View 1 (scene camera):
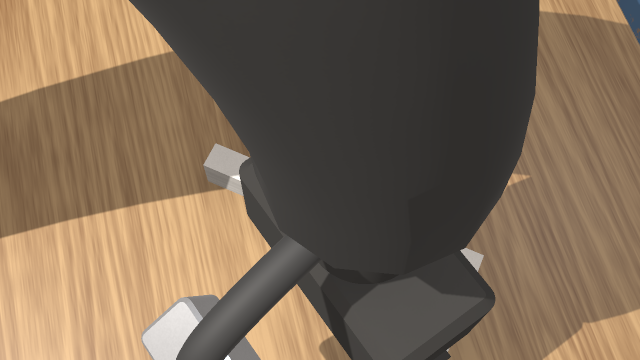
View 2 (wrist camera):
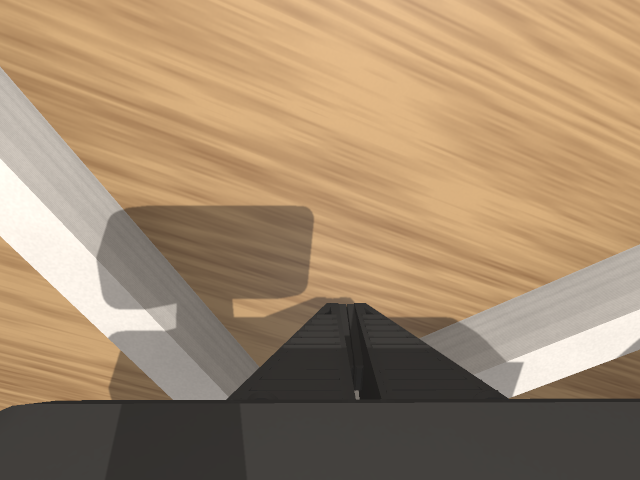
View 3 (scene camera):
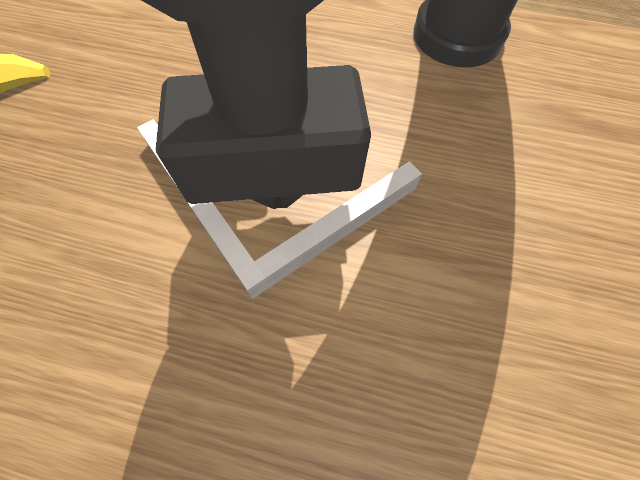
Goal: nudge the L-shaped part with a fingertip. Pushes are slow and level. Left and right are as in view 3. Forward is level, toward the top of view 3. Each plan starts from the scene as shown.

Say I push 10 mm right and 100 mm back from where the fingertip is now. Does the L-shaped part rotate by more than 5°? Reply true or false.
true

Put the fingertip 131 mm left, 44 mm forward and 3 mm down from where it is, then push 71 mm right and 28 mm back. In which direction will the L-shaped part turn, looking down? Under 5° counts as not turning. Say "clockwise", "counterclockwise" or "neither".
clockwise

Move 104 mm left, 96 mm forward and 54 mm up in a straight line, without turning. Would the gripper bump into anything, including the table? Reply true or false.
false

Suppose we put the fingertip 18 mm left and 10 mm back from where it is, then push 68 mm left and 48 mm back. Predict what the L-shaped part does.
It slides along with almost no turn.

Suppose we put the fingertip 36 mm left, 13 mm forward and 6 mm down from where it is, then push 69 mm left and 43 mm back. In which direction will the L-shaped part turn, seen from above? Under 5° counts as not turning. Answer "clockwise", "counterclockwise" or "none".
counterclockwise

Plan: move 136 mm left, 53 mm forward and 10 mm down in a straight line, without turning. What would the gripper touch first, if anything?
The L-shaped part

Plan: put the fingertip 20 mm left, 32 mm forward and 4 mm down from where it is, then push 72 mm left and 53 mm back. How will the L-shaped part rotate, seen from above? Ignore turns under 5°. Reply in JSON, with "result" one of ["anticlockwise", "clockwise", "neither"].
{"result": "anticlockwise"}

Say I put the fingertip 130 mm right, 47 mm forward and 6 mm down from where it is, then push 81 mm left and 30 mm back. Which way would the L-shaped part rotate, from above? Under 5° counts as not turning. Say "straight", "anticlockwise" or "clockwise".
straight

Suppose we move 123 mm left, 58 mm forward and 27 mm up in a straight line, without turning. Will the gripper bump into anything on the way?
No.

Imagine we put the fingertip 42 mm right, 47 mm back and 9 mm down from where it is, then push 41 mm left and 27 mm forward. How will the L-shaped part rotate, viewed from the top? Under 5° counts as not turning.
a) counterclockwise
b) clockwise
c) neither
c

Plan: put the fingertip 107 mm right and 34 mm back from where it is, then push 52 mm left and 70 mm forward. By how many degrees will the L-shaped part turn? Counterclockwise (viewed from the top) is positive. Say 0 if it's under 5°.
22

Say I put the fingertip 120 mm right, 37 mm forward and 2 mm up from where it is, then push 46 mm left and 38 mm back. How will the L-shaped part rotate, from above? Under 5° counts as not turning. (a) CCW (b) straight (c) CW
c

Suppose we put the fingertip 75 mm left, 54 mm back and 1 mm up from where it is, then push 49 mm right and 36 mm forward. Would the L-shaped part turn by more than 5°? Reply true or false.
false

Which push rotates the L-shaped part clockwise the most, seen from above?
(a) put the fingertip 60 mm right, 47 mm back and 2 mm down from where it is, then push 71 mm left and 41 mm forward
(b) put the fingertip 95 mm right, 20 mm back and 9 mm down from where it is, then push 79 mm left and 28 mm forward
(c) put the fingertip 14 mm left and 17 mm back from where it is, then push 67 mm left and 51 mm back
(c)
